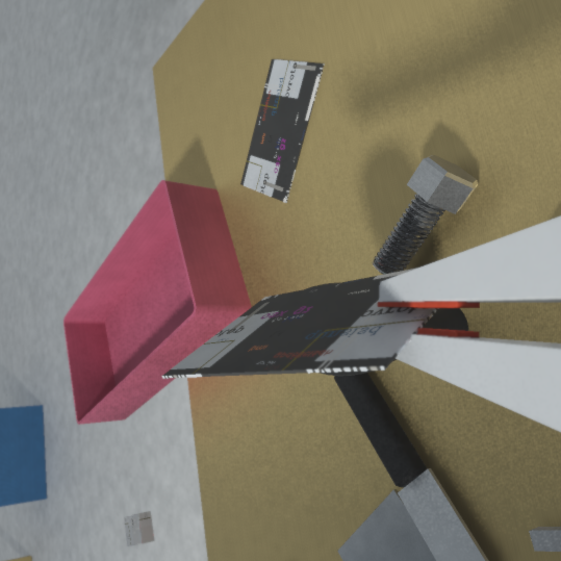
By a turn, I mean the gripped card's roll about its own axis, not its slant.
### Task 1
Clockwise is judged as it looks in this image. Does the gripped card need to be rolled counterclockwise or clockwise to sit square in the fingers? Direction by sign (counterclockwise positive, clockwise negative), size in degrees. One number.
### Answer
-31
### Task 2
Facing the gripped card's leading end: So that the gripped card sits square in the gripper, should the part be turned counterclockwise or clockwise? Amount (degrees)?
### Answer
31° counterclockwise
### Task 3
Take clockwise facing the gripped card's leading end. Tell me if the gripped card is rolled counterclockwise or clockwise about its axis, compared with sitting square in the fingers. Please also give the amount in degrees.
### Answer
31° clockwise
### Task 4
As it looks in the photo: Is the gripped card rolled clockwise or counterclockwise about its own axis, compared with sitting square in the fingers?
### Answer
Counterclockwise
